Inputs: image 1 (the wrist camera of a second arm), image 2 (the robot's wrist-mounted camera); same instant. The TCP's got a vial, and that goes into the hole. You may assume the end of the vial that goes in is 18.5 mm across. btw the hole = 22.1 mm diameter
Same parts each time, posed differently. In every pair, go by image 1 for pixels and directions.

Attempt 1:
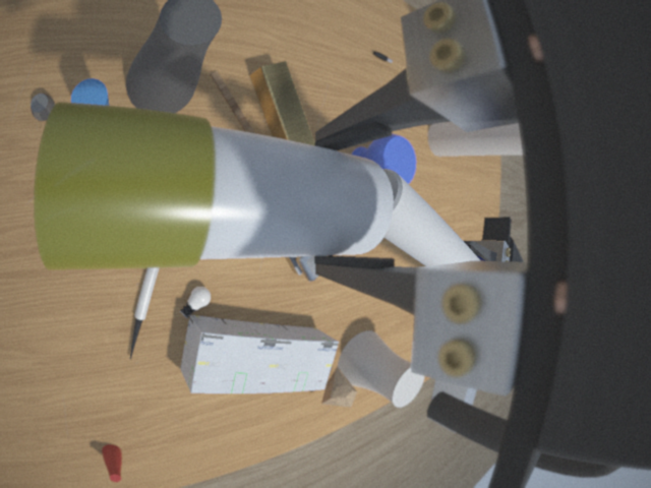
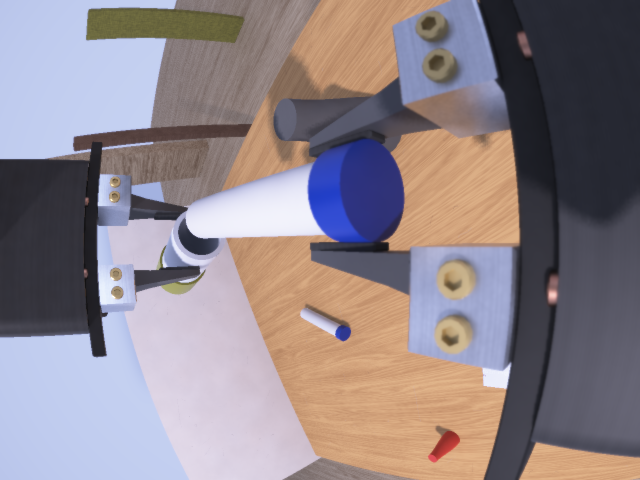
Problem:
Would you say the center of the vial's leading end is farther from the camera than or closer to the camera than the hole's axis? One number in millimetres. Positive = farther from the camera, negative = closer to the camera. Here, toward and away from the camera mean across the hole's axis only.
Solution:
1

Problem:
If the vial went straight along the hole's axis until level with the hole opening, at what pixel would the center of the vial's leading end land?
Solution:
[354, 190]

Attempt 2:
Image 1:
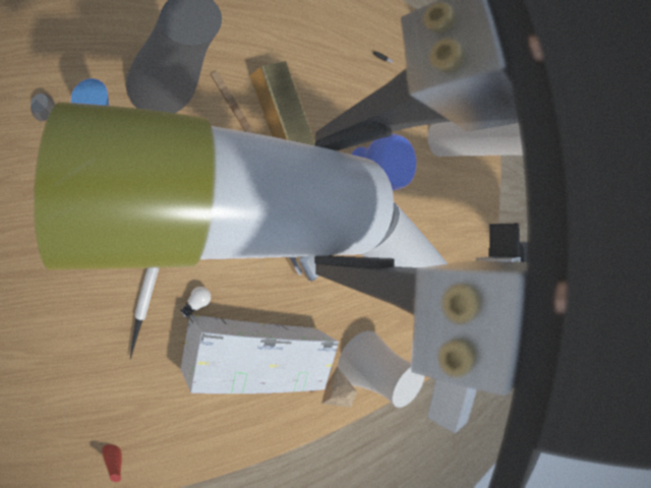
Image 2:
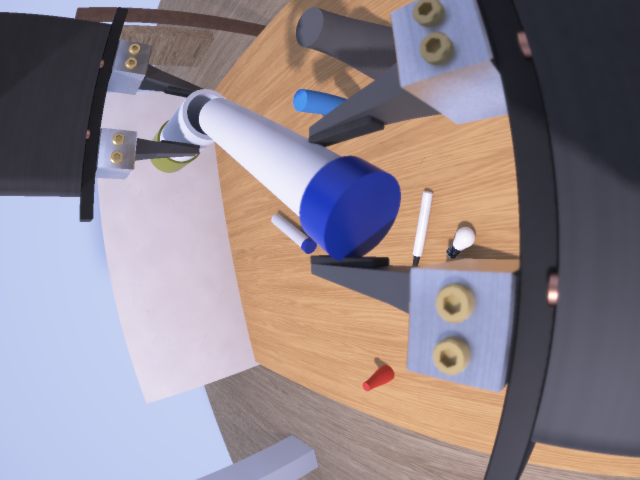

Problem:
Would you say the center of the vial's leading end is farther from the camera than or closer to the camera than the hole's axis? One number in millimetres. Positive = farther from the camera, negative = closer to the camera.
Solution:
1

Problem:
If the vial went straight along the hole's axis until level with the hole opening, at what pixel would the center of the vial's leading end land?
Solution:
[351, 221]
